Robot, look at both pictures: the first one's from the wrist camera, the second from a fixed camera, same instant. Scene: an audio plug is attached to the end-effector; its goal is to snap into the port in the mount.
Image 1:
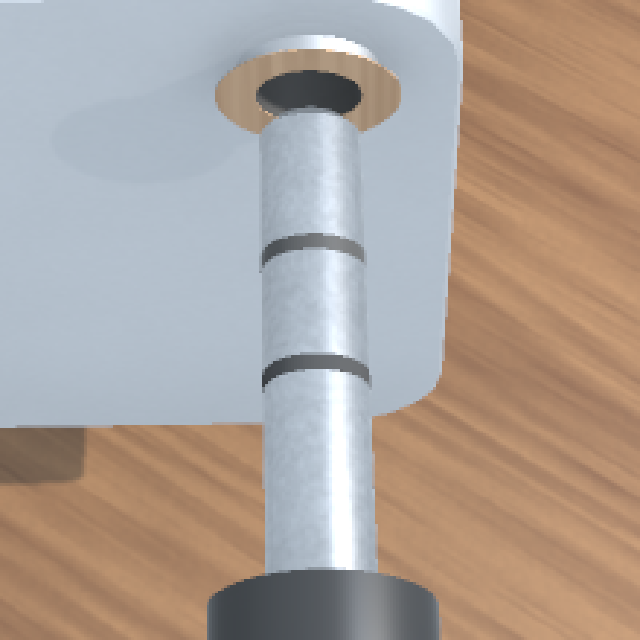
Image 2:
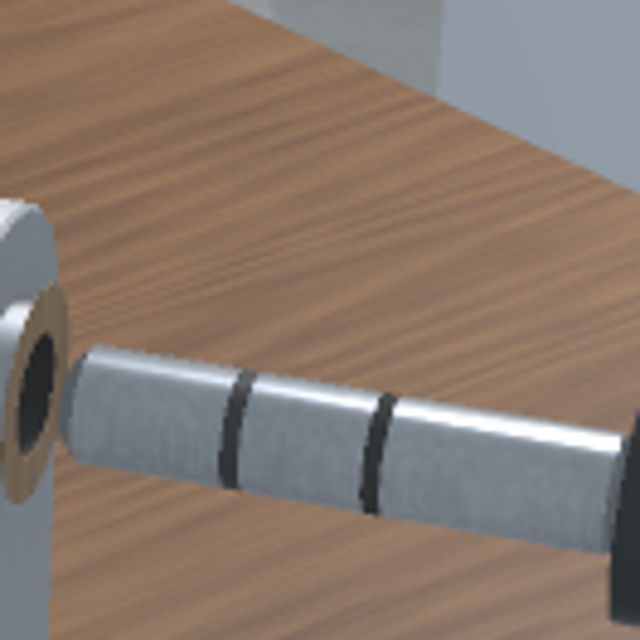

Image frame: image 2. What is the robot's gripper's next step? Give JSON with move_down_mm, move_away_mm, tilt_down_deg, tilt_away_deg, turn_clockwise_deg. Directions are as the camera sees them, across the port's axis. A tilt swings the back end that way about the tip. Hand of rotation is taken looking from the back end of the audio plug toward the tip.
{"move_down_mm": 0.0, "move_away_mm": 0.0, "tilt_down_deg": 0, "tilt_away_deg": 0, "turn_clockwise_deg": 0}
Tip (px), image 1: (309, 123)
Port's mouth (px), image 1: (308, 95)
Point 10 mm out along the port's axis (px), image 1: (312, 241)
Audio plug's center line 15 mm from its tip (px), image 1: (315, 350)
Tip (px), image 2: (70, 400)
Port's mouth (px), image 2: (35, 394)
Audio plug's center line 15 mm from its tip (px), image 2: (346, 448)
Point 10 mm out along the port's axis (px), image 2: (217, 425)
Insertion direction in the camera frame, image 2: [-0.94, -0.16, 0.30]
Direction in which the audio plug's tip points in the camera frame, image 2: [-0.94, -0.16, 0.30]
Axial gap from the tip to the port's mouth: 2.0 mm
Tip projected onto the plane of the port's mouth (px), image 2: (35, 394)
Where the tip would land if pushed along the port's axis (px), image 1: (308, 96)
